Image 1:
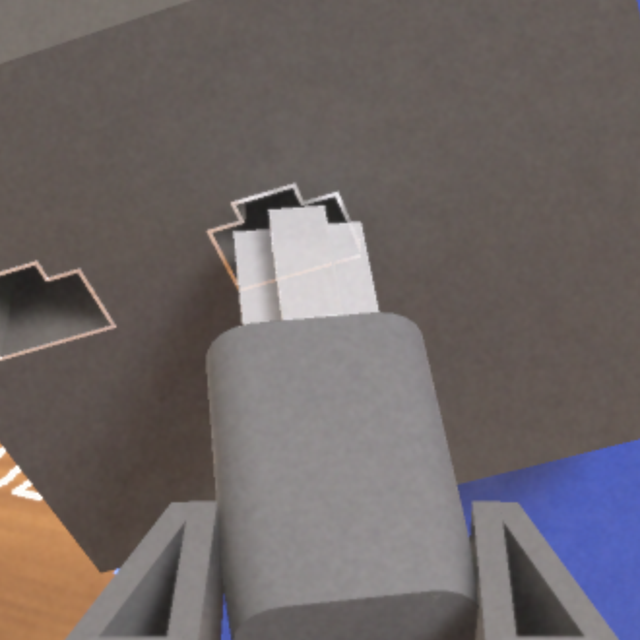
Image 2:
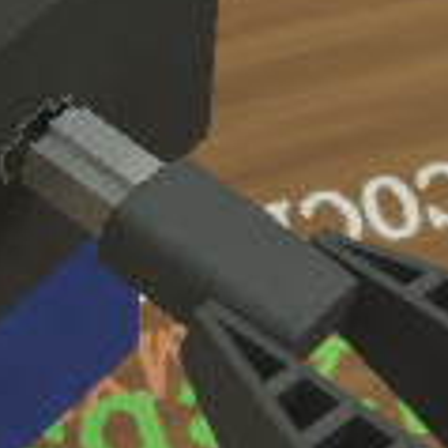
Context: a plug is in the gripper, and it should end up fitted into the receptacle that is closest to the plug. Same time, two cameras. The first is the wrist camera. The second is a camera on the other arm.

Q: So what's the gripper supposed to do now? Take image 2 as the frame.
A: Swing the plug's rear end 4° down in the image and 4° toward the camera, pivoting on its tip. Roll it 19° counterclockwise, as seen from its rear end. Shift the plug 0.9 mm down in the image and 0.6 mm toward the camera. Then push it straight in.
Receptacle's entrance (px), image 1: (287, 243)
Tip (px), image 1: (298, 253)
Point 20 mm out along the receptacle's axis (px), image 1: (285, 393)
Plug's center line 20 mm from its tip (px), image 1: (321, 407)
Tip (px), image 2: (51, 143)
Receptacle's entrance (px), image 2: (36, 139)
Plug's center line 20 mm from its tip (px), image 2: (169, 228)
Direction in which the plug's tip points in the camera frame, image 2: [-0.75, -0.56, 0.34]
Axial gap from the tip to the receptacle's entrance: 1.8 mm
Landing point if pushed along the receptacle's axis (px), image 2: (42, 135)
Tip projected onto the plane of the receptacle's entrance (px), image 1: (298, 241)
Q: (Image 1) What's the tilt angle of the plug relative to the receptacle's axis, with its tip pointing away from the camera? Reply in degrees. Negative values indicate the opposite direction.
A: -1
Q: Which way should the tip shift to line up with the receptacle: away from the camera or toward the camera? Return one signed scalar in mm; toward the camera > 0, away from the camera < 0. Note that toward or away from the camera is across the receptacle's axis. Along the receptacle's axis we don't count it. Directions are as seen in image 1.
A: -0.2
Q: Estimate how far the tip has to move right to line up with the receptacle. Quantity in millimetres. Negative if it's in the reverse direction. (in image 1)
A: -1.1
